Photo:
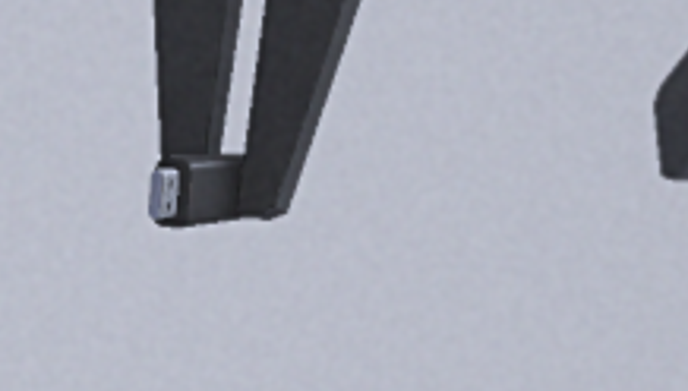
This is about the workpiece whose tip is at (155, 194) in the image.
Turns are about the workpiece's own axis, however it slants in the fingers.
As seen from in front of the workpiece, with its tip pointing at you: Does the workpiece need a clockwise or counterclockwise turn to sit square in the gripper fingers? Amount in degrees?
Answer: 0°
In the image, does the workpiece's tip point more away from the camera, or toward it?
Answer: Toward
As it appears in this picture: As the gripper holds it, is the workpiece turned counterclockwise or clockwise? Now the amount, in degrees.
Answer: 0°
